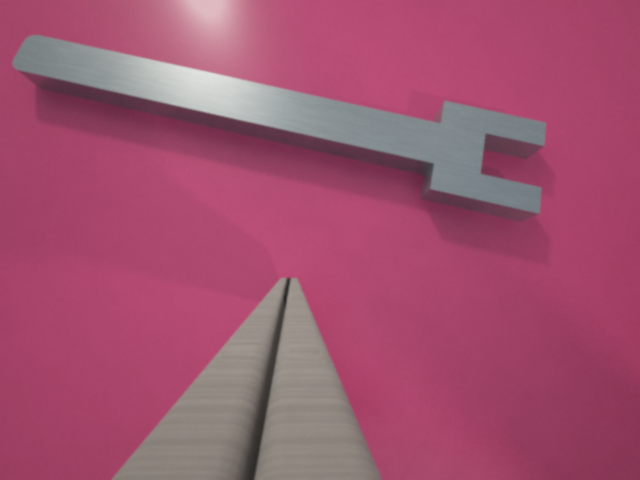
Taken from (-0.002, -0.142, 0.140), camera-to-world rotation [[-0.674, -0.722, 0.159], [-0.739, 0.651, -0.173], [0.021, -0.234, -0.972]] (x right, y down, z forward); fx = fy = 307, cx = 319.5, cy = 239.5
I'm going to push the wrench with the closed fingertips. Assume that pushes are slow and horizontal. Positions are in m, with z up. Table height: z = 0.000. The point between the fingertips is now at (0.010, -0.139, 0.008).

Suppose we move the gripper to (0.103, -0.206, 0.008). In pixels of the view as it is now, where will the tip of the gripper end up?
(269, 68)

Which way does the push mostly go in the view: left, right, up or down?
up

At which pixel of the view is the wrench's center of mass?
(298, 120)

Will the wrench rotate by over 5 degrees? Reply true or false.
true

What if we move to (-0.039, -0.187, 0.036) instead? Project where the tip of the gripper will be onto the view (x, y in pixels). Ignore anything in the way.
(488, 304)
